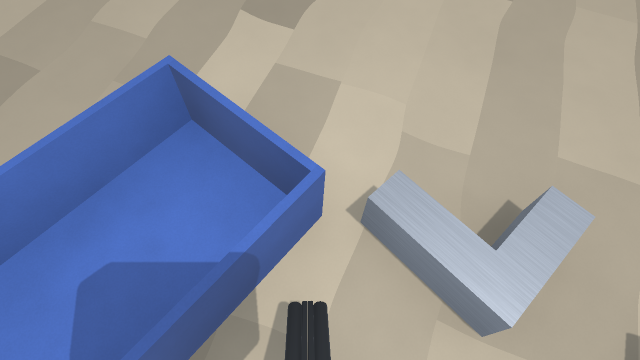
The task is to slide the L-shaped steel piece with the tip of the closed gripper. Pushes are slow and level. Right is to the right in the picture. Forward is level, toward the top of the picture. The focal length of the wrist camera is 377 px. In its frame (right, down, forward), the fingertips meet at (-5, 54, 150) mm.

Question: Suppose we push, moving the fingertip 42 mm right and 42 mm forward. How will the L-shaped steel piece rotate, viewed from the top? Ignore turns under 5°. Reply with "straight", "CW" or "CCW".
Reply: CW
